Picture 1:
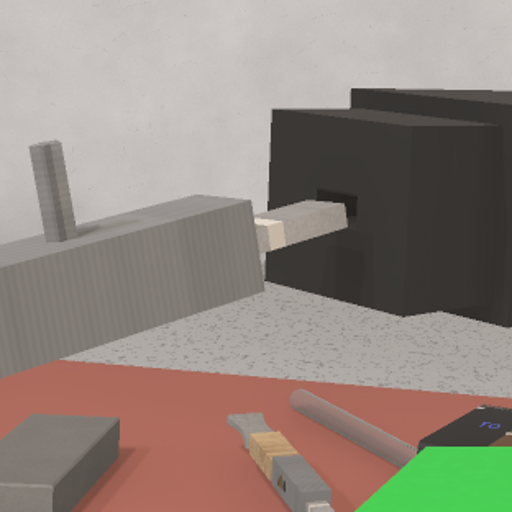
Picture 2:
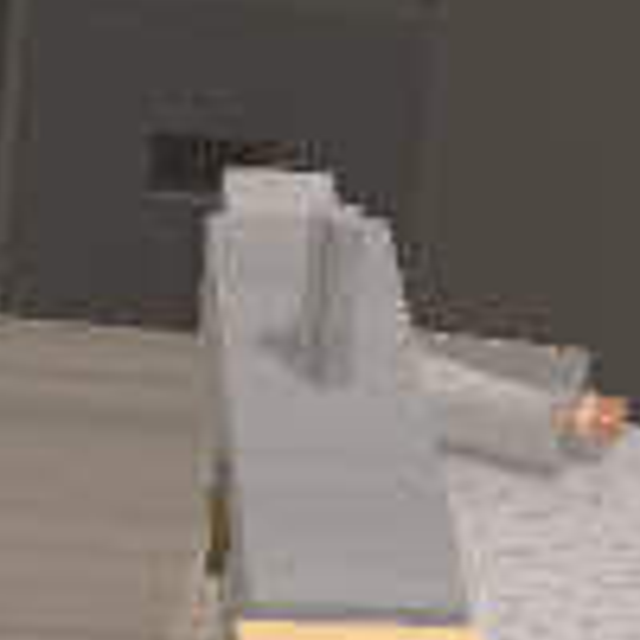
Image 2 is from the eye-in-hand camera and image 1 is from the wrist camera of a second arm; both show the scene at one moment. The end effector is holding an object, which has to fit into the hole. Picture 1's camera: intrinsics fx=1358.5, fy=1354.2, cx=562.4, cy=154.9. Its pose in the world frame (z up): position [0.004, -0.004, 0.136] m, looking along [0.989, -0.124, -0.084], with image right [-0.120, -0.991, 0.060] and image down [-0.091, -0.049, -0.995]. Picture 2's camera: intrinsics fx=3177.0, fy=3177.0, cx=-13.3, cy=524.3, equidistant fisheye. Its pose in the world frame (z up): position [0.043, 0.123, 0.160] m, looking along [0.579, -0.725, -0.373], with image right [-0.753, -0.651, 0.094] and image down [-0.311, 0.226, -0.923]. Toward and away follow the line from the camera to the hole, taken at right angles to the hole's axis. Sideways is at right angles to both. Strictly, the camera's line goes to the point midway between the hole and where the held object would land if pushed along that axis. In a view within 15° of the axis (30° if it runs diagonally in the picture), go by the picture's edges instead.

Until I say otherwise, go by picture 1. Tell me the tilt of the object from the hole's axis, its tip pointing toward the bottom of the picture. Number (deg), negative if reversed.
-10
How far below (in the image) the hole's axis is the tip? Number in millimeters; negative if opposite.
0
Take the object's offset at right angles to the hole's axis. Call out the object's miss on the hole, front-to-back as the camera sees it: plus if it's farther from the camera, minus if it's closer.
-3 mm
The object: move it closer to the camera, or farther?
Farther
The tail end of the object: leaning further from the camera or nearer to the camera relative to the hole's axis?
further
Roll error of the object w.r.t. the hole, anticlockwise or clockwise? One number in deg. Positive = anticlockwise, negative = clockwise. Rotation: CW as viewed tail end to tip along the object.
+4
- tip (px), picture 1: (328, 213)
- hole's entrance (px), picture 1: (334, 208)
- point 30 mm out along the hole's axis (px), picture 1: (22, 229)
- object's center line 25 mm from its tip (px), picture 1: (67, 289)
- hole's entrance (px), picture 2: (214, 169)
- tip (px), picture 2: (275, 190)
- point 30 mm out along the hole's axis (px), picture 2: (282, 374)
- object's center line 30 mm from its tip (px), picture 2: (326, 526)
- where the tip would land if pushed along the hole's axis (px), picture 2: (268, 173)
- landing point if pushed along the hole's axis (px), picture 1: (353, 211)
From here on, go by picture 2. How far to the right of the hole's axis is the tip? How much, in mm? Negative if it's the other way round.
+2
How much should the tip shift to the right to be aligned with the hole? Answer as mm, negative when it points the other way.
-2
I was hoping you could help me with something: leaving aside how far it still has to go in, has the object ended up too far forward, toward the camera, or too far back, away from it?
back
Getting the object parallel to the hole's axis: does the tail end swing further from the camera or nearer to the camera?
nearer
